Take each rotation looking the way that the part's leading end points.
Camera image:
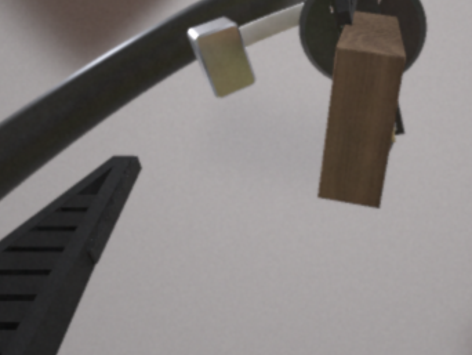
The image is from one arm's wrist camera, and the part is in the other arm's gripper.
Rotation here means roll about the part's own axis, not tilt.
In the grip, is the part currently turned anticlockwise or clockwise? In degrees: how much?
19.5° anticlockwise
